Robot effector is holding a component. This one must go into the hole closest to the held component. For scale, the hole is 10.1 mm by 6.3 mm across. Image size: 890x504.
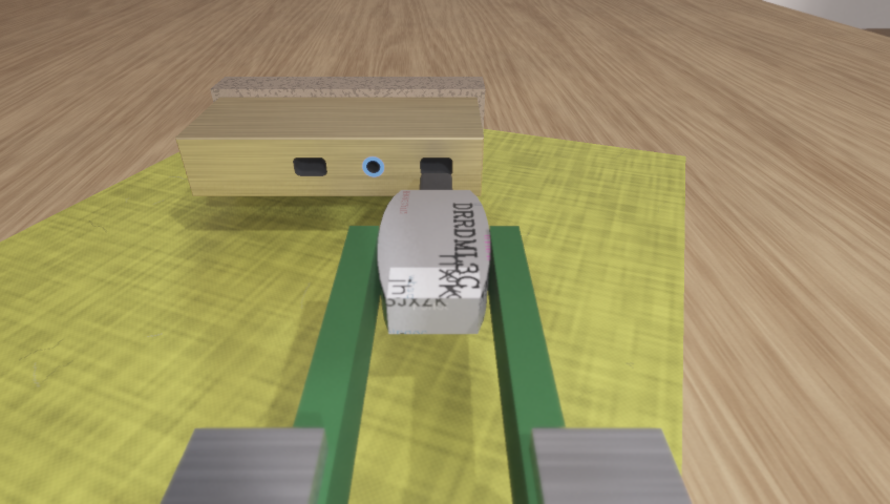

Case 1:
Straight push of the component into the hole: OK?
Yes. It's lined up and straight, so slide it straight in.

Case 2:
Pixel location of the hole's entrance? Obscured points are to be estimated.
[436, 166]

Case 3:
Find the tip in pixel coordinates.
[436, 181]

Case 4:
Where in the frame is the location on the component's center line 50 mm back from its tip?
[433, 286]

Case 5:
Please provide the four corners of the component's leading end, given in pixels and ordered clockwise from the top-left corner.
[420, 173], [451, 173], [451, 189], [421, 189]

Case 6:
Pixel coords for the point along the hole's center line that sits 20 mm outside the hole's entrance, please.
[435, 197]

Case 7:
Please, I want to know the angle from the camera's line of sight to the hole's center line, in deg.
25°

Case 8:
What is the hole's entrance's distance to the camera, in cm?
16.4 cm

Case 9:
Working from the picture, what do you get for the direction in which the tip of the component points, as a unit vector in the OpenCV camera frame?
[0.00, -0.57, 0.82]

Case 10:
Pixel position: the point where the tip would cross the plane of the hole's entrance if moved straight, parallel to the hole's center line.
[436, 166]

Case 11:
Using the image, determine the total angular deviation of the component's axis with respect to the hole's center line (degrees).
0°
